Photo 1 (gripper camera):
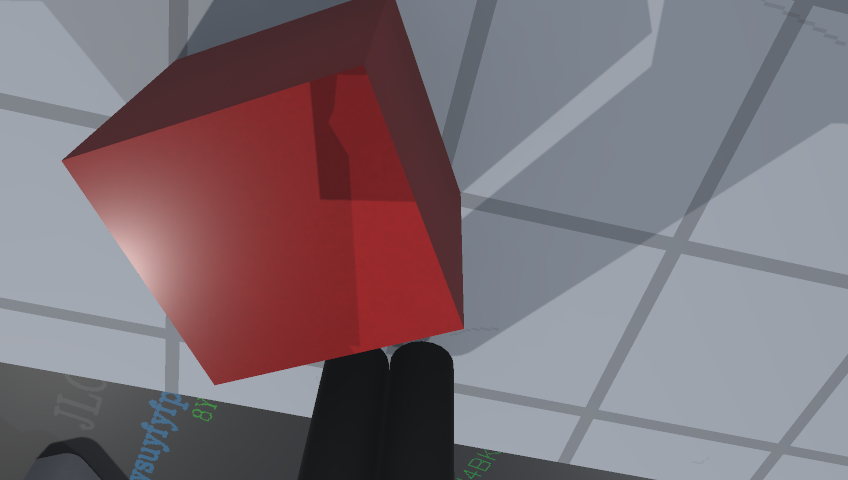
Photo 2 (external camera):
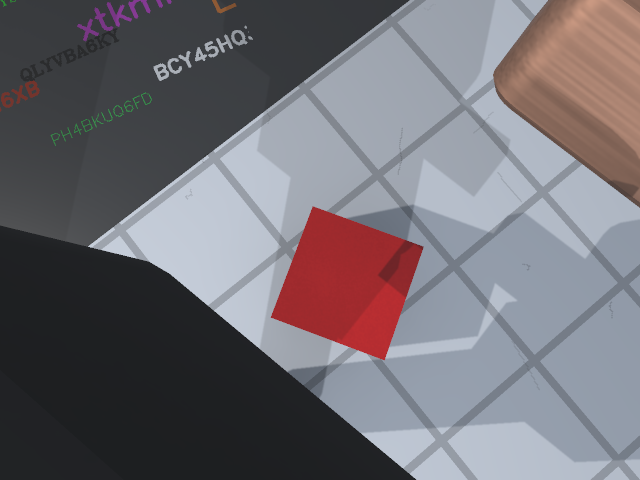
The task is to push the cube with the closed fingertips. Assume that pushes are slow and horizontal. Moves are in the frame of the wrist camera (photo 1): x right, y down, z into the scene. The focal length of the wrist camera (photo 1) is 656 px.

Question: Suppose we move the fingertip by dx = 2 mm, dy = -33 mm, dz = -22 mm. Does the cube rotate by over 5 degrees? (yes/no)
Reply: yes
